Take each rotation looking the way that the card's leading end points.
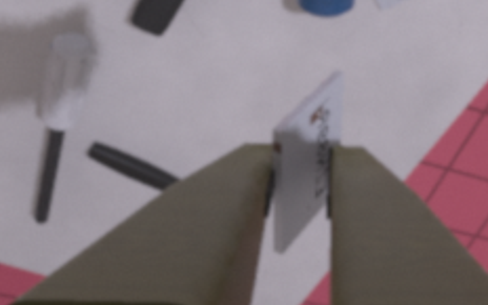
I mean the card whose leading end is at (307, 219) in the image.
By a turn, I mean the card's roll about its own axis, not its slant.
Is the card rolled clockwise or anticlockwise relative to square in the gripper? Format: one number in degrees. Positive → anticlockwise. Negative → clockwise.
-28
